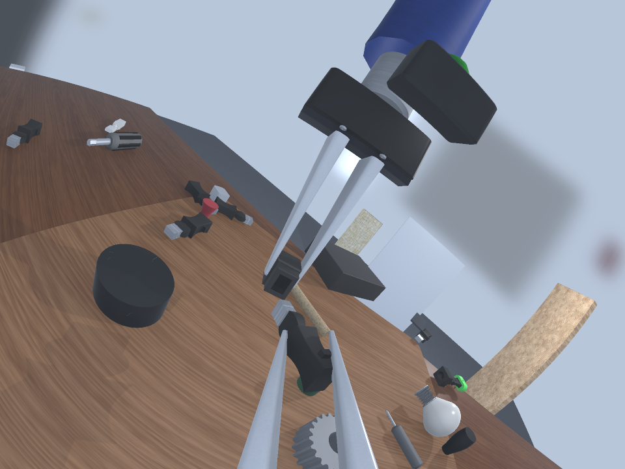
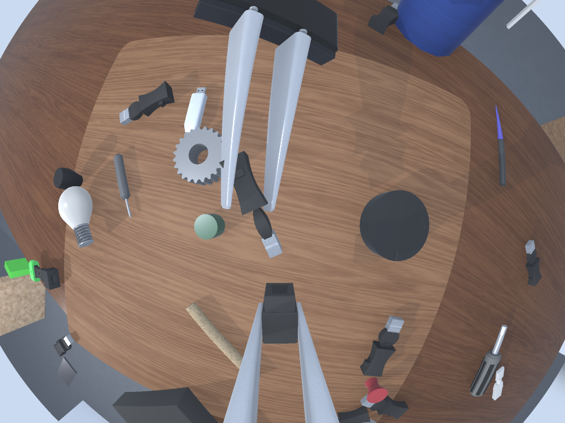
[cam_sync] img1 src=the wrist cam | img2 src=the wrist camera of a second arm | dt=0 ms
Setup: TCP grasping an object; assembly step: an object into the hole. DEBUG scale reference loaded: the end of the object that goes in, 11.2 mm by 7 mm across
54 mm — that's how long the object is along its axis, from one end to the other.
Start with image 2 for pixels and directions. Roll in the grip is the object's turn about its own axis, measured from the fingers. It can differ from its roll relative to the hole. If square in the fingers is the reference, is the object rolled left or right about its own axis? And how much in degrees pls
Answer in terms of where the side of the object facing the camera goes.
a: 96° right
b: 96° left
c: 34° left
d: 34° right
c
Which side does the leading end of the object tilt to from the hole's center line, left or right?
right
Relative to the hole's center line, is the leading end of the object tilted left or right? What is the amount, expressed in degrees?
right, 23°
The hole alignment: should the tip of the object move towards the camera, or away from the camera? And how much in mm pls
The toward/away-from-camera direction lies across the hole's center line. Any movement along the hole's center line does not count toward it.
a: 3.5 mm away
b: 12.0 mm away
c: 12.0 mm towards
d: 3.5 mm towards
d
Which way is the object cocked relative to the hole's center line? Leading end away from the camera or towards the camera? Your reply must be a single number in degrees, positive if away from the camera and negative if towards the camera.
4
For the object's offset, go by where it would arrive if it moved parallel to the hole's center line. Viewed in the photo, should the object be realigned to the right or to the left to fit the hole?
Right
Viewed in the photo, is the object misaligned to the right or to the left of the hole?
Left
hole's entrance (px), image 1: (281, 284)
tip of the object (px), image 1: (280, 306)
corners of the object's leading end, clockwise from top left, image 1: (279, 299), (288, 301), (280, 314), (271, 312)
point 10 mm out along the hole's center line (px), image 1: (280, 293)
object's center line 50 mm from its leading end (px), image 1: (320, 373)
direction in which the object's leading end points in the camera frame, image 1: [-0.45, -0.43, 0.78]
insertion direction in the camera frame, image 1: [-0.09, -0.32, 0.94]
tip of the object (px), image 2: (276, 252)
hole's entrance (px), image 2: (279, 288)
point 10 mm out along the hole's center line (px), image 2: (279, 271)
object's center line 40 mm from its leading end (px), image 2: (245, 183)
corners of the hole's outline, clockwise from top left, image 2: (271, 284), (287, 284), (288, 293), (271, 293)
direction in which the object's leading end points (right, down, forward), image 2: [0.40, 0.91, 0.11]
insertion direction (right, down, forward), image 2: [0.00, 1.00, 0.04]
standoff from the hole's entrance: 19.4 mm
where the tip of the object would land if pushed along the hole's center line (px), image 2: (276, 286)
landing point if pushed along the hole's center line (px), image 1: (280, 289)
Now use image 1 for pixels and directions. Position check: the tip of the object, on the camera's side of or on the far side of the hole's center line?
far side
